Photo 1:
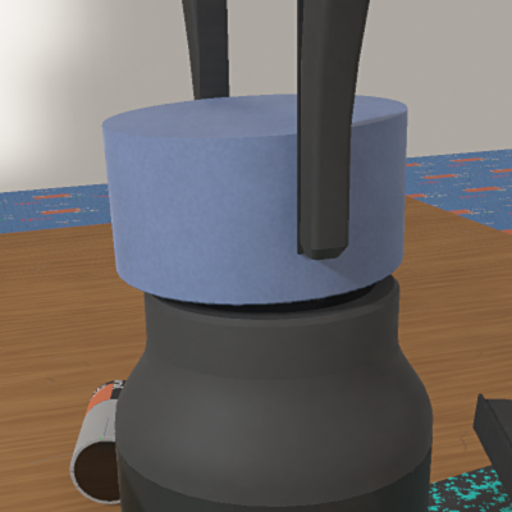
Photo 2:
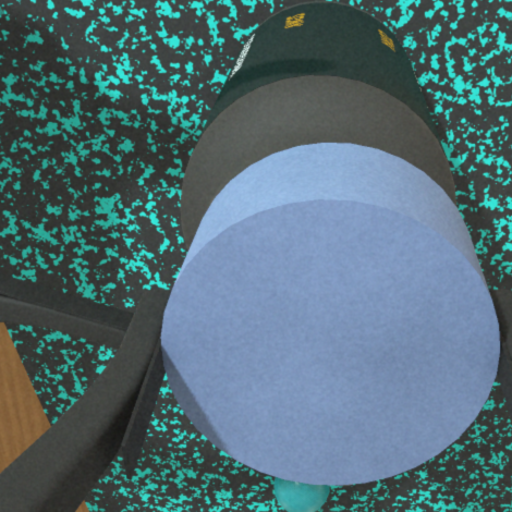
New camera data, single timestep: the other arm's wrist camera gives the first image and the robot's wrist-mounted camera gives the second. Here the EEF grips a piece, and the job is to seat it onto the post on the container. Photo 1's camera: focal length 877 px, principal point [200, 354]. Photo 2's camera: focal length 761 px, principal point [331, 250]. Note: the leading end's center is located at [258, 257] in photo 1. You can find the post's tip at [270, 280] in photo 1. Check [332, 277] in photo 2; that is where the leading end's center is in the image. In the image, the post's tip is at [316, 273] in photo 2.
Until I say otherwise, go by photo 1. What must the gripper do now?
Move the piece 2.1 mm right and 2.4 mm toward the camera. Then slide it straight on.
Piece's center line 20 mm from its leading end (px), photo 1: [253, 141]
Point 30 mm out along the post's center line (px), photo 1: [268, 100]
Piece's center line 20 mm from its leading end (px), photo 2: [330, 339]
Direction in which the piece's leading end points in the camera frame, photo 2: [0.02, -0.44, 0.90]
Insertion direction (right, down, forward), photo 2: [0.00, -0.46, 0.89]
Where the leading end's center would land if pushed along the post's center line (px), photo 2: [332, 268]
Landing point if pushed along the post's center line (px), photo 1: [258, 276]
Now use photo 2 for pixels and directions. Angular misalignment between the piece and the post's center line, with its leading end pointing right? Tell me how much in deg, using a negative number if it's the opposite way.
1
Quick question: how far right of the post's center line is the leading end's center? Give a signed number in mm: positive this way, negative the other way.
2.9
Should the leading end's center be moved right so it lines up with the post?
No
